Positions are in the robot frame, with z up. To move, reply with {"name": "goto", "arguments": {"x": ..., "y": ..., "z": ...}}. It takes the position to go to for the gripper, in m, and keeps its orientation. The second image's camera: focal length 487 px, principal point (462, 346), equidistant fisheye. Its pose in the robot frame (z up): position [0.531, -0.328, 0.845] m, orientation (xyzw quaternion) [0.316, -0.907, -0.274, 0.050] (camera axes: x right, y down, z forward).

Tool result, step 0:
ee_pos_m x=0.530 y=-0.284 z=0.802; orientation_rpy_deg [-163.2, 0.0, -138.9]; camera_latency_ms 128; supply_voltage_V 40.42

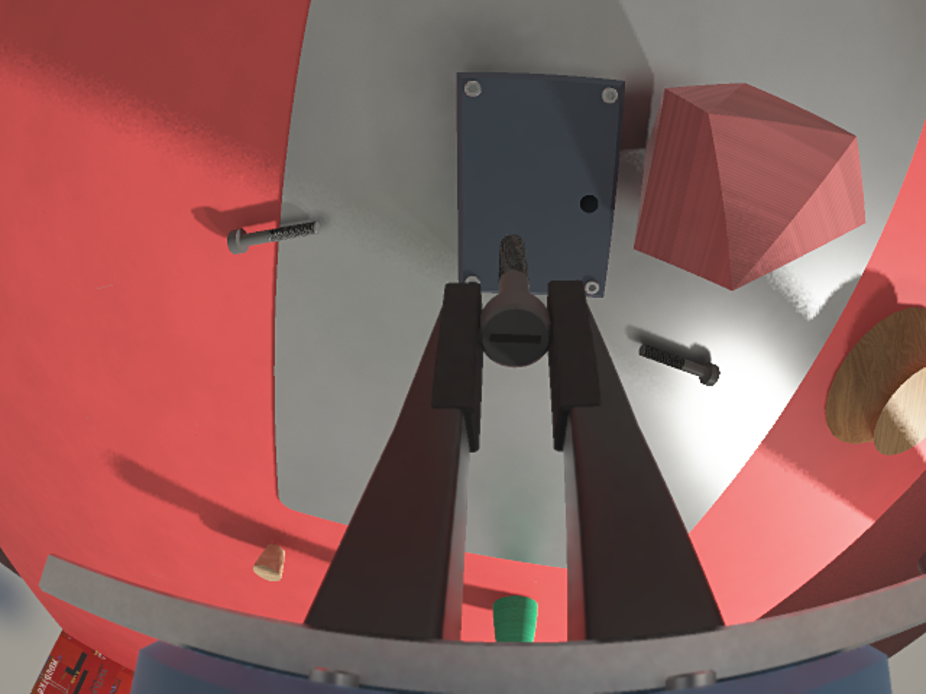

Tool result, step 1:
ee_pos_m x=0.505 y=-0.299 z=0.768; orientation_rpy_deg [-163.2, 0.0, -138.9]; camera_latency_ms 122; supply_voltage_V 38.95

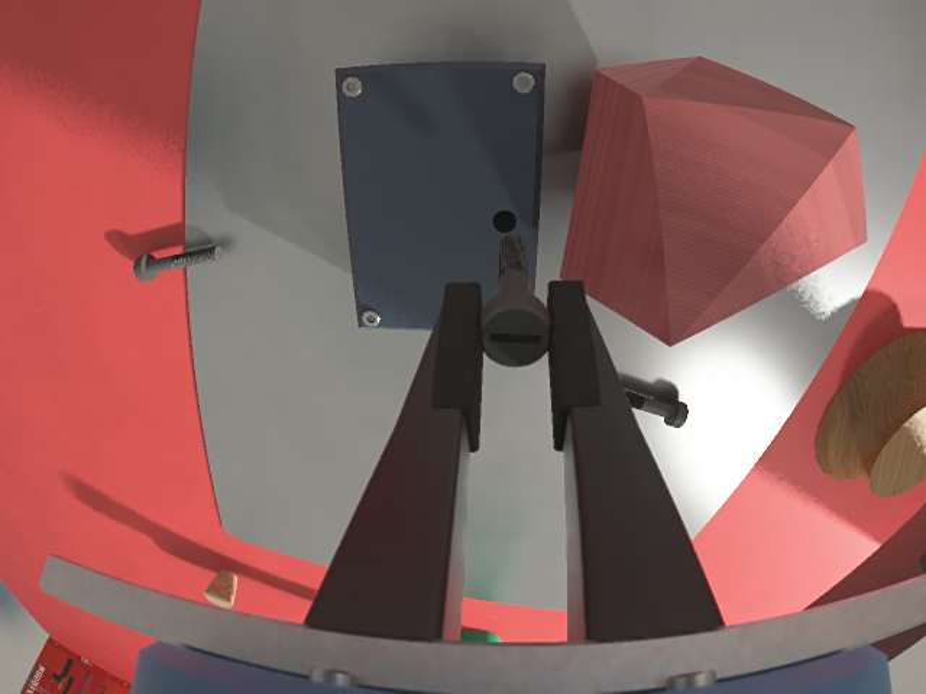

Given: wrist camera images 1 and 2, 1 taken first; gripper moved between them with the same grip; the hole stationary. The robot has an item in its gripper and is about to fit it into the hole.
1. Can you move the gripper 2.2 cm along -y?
{"name": "goto", "arguments": {"x": 0.505, "y": -0.321, "z": 0.768}}
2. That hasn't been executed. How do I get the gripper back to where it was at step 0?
{"name": "goto", "arguments": {"x": 0.530, "y": -0.284, "z": 0.802}}
